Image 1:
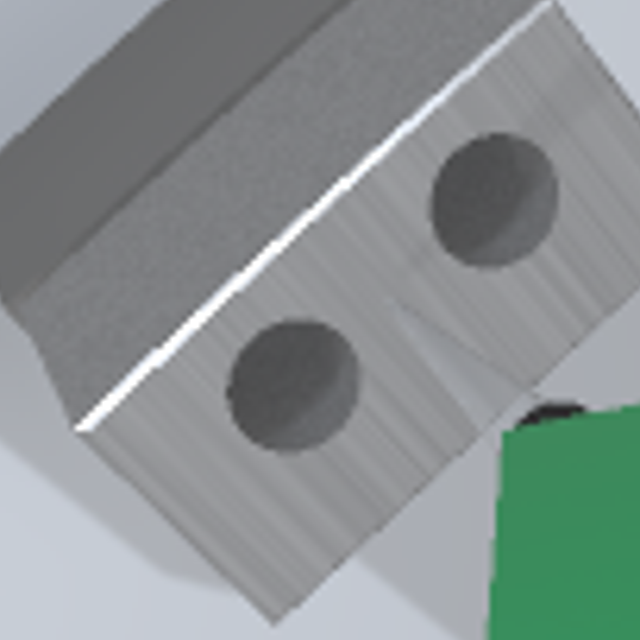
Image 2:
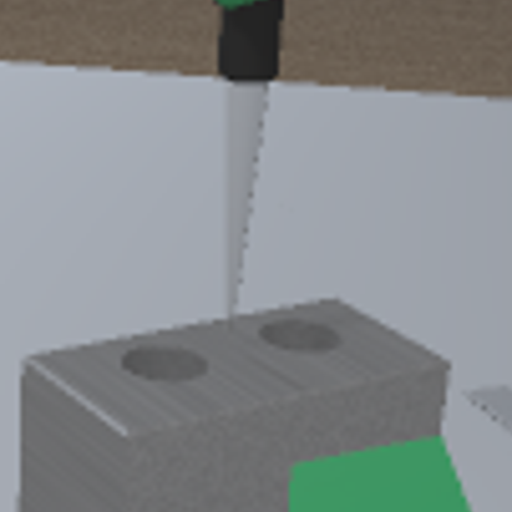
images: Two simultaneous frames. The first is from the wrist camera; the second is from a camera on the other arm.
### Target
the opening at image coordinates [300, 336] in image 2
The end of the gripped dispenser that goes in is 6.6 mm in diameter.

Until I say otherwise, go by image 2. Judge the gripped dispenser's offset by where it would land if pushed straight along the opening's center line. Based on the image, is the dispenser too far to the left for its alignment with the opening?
Yes
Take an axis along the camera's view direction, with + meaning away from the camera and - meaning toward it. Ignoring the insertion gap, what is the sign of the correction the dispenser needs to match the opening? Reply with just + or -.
+
